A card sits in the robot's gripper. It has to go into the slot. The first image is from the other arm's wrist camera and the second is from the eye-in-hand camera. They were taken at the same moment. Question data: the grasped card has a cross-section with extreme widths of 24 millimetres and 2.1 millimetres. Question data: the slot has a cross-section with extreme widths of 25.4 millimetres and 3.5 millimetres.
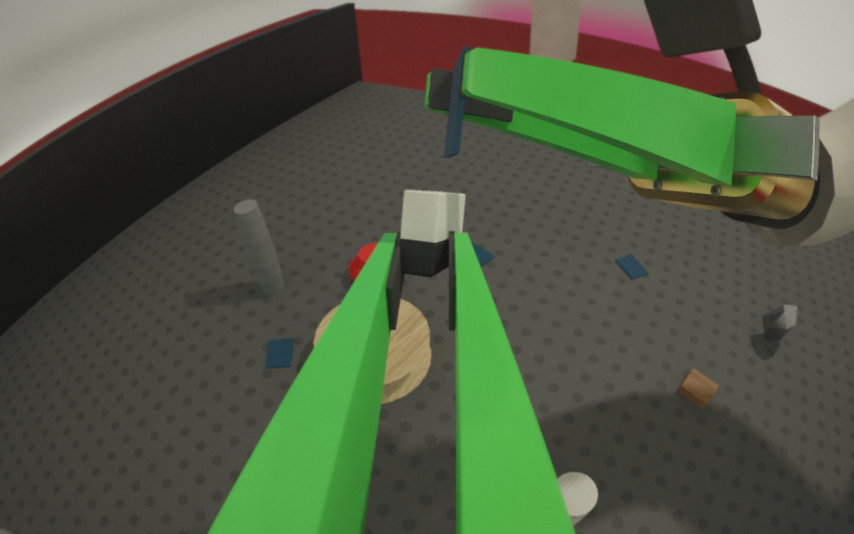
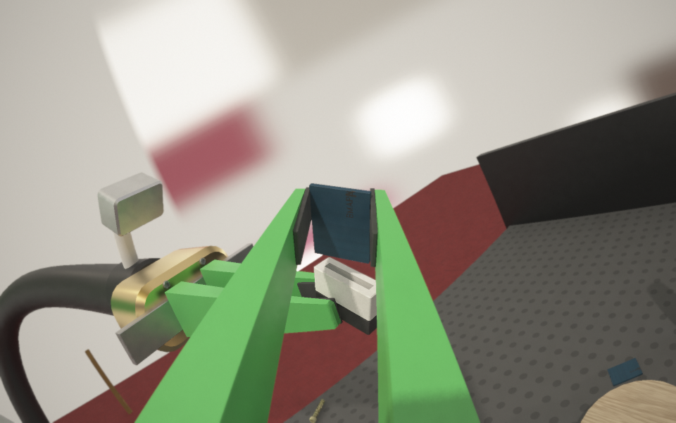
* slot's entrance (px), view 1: (437, 192)
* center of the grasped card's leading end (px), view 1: (450, 156)
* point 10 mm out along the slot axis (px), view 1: (440, 160)
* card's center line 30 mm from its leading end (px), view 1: (461, 62)
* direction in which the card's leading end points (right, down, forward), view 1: [-0.11, 0.98, 0.18]
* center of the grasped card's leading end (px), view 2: (341, 257)
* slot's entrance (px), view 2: (348, 275)
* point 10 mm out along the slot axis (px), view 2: (348, 257)
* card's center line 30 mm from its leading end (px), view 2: (339, 192)
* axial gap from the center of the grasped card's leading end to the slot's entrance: 11 mm
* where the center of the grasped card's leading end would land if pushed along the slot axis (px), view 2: (342, 278)
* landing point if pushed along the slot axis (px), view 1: (447, 193)
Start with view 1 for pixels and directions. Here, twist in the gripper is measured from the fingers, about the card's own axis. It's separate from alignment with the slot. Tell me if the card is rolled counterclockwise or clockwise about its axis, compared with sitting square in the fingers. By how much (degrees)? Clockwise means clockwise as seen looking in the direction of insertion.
clockwise, 17°
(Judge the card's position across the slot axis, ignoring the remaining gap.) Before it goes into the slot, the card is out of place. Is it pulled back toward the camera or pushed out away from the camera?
Pulled back
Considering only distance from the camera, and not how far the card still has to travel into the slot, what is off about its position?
It is too close to the camera
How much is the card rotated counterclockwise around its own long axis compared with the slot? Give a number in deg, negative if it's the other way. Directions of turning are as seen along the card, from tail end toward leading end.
21
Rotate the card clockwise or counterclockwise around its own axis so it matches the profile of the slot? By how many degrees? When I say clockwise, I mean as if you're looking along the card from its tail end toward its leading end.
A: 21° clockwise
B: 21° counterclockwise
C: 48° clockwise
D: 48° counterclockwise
A
